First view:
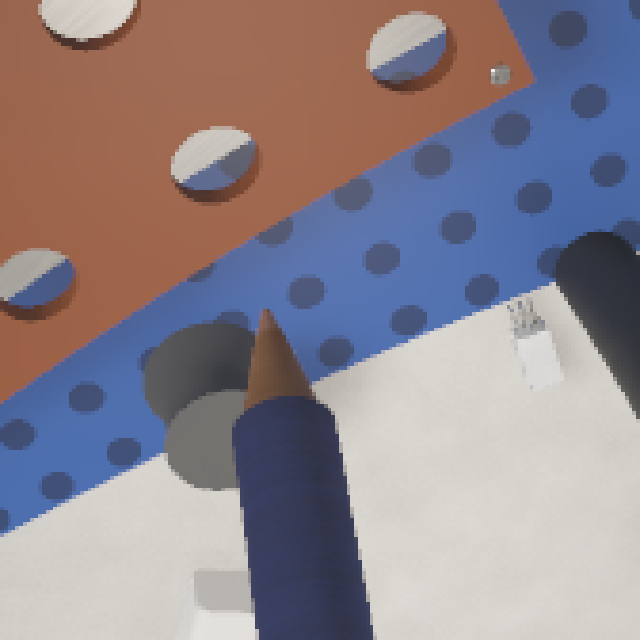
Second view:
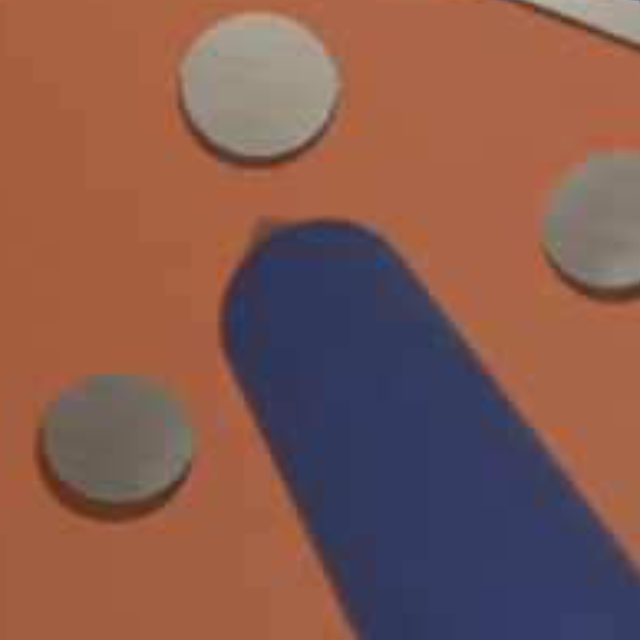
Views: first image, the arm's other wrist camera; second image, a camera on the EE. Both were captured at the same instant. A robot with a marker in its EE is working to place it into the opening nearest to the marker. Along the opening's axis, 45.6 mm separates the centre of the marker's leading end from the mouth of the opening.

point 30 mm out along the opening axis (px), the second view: [244, 172]
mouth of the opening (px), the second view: [257, 91]
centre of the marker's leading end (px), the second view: [263, 223]
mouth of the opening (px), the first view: [216, 166]
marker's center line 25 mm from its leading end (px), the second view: [319, 318]
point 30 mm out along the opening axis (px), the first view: [253, 248]
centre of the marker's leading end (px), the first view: [266, 310]
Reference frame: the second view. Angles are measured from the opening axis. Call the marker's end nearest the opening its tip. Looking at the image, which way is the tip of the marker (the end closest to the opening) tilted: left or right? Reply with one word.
left
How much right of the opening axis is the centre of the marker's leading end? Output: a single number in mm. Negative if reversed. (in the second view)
+2.3
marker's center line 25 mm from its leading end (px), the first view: [284, 431]
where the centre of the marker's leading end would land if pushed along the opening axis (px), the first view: [208, 175]
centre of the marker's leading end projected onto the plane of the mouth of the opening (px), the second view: [280, 91]
